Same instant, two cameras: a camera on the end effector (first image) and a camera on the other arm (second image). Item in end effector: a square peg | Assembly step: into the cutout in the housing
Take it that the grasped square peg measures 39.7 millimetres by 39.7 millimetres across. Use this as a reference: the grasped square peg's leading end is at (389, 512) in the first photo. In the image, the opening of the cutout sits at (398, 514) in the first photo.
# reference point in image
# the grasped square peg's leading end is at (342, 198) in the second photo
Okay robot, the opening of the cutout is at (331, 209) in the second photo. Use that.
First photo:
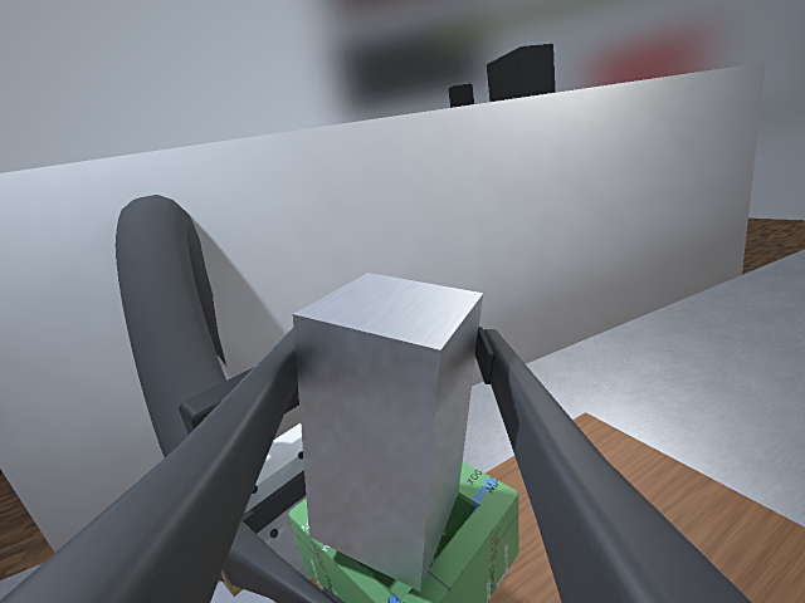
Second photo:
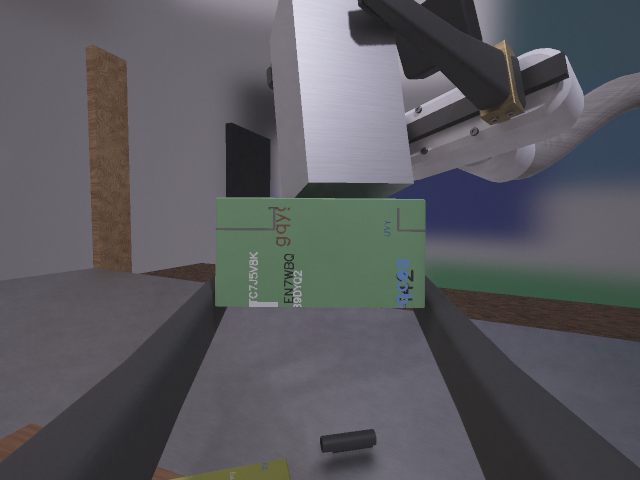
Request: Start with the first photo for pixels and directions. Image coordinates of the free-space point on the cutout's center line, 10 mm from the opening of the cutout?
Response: (395, 494)
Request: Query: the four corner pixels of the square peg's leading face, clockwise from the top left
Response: (367, 457), (458, 491), (420, 591), (309, 537)
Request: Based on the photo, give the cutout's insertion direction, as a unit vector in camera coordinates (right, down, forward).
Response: [0.11, 0.92, 0.37]
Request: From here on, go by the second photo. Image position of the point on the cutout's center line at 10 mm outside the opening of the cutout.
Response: (332, 184)
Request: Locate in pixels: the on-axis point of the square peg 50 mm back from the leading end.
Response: (330, 81)
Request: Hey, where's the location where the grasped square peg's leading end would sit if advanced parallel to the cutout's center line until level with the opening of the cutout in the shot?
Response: (341, 209)
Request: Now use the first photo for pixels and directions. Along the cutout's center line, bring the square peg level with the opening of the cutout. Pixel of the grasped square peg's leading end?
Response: (390, 522)
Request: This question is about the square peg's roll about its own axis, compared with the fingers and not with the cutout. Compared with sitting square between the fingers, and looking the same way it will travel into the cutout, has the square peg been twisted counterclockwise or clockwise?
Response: clockwise
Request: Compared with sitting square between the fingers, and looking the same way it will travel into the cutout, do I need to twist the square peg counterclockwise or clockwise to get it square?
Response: counterclockwise
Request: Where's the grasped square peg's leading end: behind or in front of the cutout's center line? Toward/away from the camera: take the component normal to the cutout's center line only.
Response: in front
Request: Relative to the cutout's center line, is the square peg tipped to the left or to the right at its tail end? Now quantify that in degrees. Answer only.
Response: right, 8 deg
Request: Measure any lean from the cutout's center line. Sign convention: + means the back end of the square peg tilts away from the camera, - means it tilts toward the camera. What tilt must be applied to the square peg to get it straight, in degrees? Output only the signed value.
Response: +2
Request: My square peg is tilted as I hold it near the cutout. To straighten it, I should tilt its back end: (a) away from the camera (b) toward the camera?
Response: a
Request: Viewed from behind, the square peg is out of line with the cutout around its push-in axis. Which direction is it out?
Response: Counterclockwise
